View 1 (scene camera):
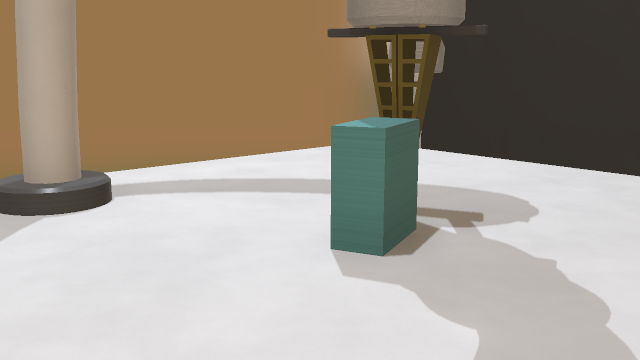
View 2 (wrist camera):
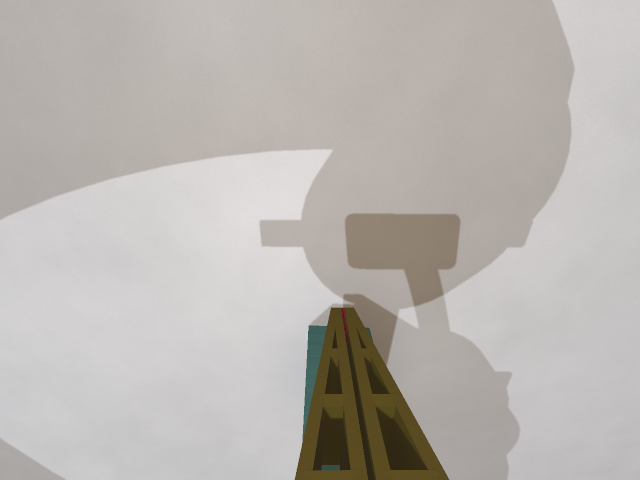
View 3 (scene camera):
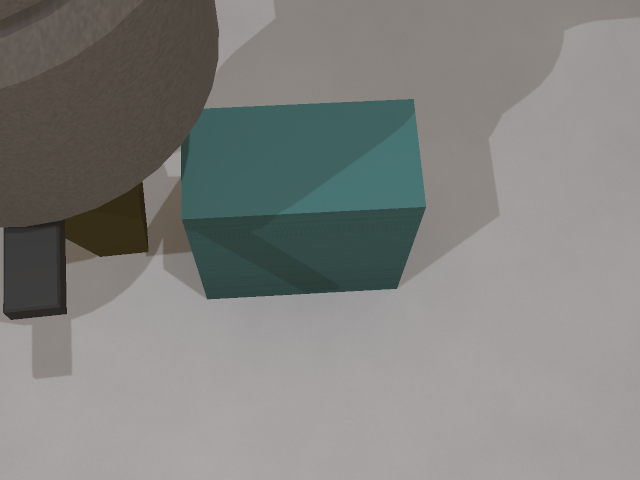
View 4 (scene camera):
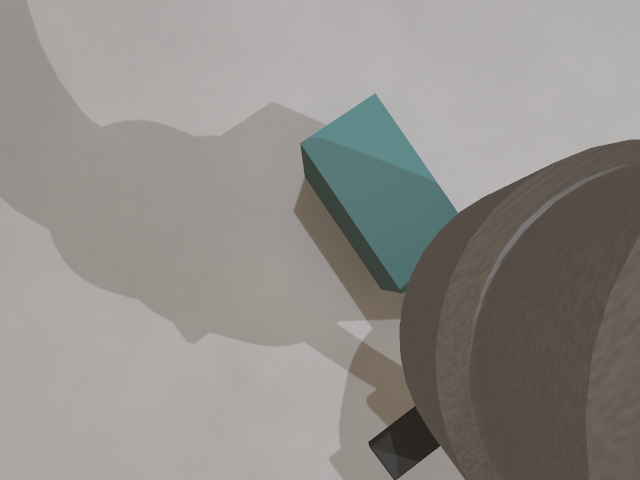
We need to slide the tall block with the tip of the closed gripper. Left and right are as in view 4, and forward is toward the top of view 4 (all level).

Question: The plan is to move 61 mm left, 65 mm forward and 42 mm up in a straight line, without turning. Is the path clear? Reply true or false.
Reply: false
